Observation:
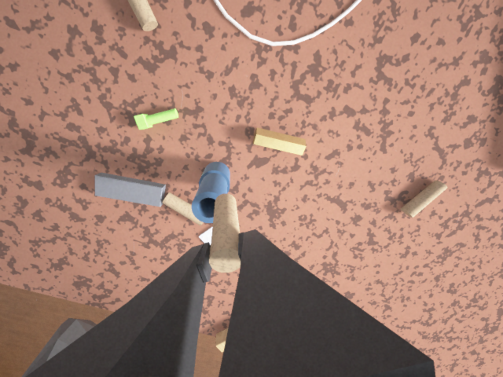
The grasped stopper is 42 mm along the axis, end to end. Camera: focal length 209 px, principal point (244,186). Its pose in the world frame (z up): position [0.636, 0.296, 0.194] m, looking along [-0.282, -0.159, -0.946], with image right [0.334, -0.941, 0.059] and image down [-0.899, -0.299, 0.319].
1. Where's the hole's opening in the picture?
(208,207)
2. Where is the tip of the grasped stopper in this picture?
(225,202)
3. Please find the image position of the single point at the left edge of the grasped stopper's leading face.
(215,201)
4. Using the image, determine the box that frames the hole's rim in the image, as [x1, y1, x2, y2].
[197, 197, 219, 217]
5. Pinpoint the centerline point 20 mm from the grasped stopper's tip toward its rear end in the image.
(225,224)
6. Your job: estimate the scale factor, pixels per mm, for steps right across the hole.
1.7
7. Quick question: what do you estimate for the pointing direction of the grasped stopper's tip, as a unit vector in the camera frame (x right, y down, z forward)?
[-0.08, -0.47, 0.88]
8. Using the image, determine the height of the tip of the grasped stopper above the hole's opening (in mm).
8 mm
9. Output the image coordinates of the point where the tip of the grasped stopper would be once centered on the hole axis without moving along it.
(207,213)
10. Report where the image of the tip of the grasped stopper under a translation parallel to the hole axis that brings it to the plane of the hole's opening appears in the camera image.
(225,197)
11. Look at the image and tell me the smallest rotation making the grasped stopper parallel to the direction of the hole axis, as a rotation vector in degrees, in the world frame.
[-5, 9, 0]
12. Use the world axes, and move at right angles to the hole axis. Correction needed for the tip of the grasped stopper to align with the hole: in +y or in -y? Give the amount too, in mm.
+y, 8 mm
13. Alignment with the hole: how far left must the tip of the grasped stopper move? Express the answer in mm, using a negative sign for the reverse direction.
9
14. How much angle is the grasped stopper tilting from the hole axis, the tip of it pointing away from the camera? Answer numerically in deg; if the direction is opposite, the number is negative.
-9.3
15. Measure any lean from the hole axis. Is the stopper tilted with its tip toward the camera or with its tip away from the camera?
It's tilted 9.3° with its tip toward the camera.
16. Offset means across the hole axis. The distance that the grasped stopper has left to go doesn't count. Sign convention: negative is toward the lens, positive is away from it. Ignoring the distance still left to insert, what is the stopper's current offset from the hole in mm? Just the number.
-8
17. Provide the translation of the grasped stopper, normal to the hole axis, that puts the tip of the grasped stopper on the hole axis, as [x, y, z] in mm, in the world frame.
[-9.7, 7.7, 0.0]
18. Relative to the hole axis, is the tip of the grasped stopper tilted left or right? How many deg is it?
left, 3.2 degrees
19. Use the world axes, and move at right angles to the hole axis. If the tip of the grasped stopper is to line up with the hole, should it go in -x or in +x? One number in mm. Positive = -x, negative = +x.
10
